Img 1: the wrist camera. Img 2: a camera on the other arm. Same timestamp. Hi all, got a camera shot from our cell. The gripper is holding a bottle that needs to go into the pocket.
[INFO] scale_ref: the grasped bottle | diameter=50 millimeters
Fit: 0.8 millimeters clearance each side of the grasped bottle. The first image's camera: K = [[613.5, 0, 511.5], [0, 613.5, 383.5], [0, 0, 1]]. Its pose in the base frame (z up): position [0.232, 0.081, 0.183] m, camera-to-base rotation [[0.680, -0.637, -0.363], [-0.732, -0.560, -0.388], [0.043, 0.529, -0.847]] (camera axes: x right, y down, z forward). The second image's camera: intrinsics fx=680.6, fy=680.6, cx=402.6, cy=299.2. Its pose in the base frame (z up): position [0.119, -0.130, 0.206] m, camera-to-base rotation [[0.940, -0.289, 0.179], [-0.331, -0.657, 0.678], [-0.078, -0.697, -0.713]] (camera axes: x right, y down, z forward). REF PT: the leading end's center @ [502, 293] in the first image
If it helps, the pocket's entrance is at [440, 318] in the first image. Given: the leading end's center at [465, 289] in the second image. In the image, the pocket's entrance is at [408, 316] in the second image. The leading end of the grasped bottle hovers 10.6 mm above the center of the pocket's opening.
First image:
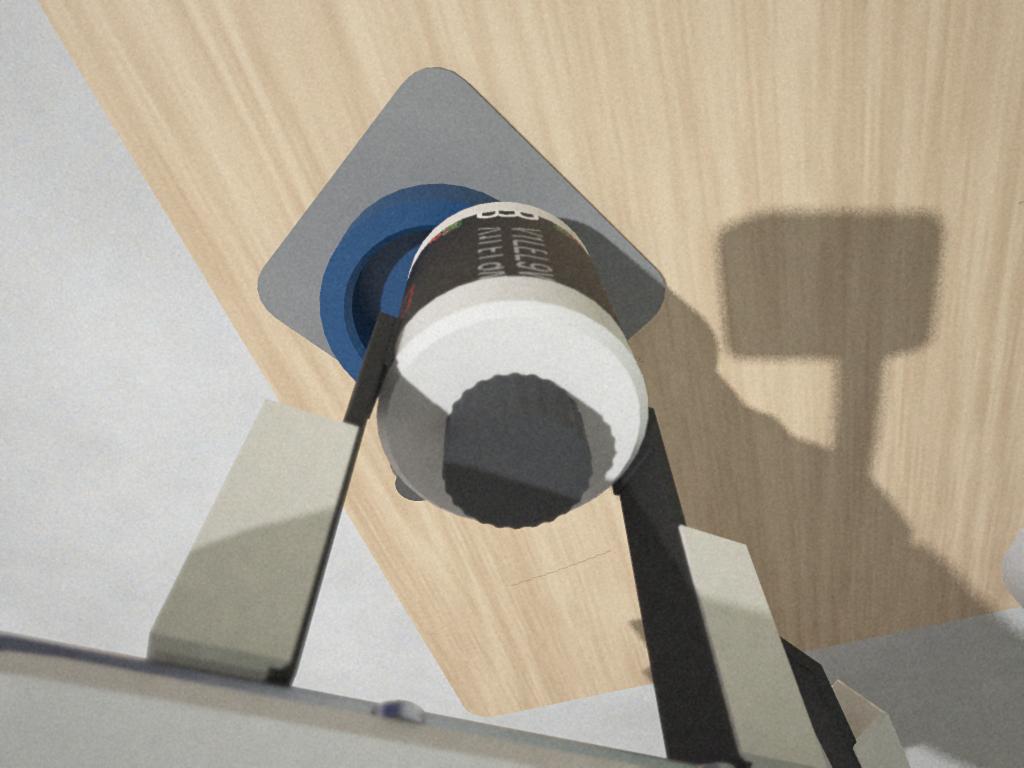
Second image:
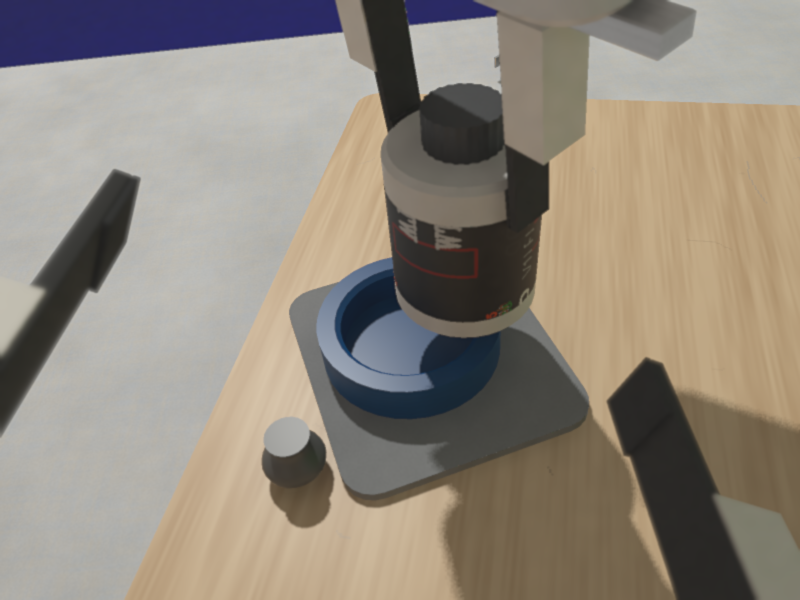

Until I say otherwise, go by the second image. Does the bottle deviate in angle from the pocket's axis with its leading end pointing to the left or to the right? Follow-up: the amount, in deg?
0°
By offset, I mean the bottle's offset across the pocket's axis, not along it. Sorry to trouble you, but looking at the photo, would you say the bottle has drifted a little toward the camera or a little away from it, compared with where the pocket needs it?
away
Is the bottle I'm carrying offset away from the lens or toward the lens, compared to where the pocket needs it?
It's offset away from the lens.
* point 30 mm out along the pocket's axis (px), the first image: [433, 370]
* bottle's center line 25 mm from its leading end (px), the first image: [506, 336]
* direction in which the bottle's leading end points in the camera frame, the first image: [-0.05, -0.53, 0.85]
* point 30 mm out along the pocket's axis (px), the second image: [401, 257]
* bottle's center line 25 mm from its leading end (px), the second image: [464, 236]
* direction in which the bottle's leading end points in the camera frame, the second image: [0.07, 0.70, 0.71]
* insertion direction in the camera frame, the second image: [0.08, 0.70, 0.71]
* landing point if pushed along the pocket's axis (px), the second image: [465, 309]
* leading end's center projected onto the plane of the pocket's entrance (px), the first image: [501, 278]
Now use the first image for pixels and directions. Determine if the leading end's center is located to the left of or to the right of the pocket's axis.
right
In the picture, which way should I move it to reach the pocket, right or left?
left
